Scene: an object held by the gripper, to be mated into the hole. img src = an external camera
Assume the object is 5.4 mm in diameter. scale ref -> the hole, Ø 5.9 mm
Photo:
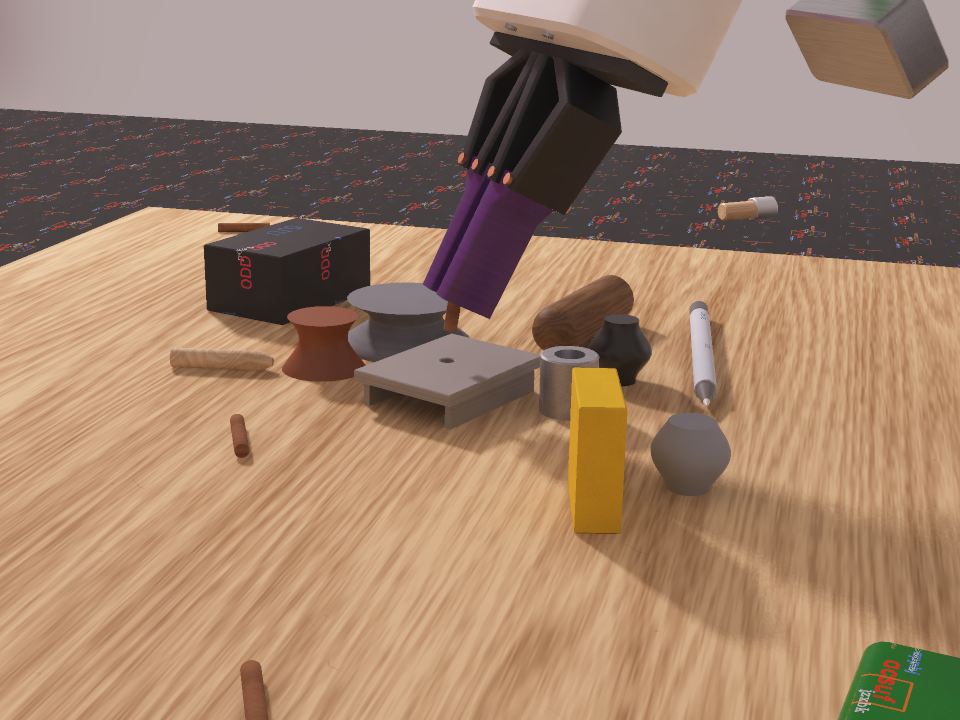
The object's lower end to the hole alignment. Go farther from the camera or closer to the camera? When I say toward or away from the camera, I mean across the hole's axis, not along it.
Farther

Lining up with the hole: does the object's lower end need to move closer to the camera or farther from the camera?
Farther

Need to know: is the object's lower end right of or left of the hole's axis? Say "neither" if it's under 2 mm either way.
neither

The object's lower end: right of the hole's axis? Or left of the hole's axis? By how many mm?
1.0 mm right

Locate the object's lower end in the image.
(450, 329)

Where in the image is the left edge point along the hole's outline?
(440, 360)

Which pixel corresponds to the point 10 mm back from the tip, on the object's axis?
(454, 306)

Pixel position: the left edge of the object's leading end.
(443, 328)

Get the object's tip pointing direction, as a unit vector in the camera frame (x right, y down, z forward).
[-0.17, 0.92, 0.34]

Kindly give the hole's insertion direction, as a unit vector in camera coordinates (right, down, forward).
[-0.02, 0.95, 0.31]

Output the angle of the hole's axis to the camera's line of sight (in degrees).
71.6

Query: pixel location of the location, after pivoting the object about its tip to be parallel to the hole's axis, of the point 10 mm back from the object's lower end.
(450, 305)
